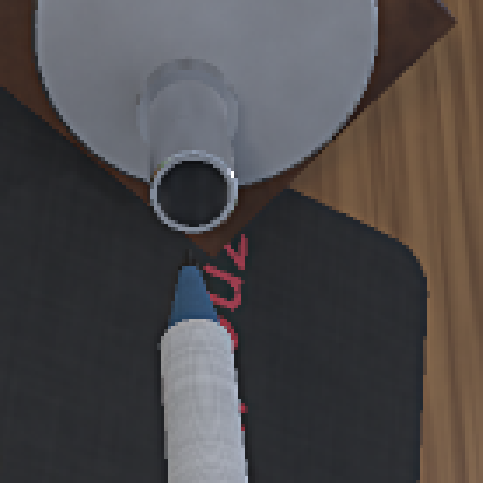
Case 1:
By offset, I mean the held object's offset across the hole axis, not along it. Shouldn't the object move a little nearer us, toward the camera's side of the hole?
No
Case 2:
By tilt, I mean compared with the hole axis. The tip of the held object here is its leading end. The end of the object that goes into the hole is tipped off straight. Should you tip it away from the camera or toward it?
away
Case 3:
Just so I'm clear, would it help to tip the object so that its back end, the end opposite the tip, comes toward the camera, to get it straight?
Yes
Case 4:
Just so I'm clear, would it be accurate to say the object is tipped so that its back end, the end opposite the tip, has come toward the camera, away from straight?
No
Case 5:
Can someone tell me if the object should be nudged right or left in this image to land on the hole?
It should be nudged right.
